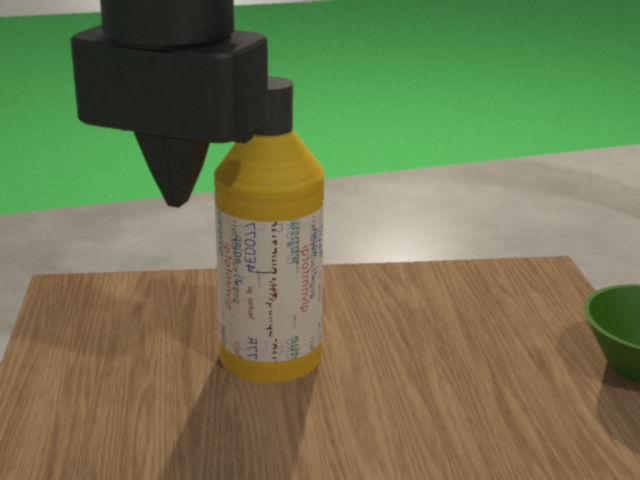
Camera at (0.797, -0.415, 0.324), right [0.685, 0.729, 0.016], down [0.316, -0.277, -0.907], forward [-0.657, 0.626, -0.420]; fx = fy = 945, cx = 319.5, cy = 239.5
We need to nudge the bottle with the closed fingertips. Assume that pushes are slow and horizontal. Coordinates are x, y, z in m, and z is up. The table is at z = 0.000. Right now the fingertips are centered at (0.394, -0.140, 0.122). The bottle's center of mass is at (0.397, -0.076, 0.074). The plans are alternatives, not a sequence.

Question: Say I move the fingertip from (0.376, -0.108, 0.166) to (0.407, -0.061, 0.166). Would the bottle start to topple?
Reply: Yes

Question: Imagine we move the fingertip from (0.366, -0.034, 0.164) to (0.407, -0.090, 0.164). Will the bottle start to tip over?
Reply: Yes
